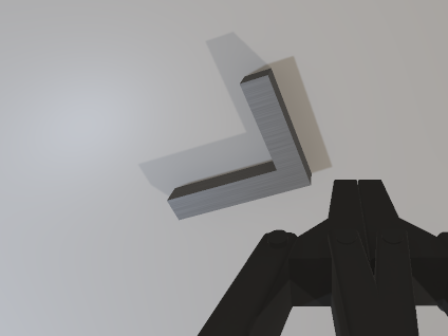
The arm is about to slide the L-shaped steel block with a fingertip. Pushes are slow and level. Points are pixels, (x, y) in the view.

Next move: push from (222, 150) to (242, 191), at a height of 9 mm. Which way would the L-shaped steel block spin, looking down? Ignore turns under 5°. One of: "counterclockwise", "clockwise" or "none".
counterclockwise
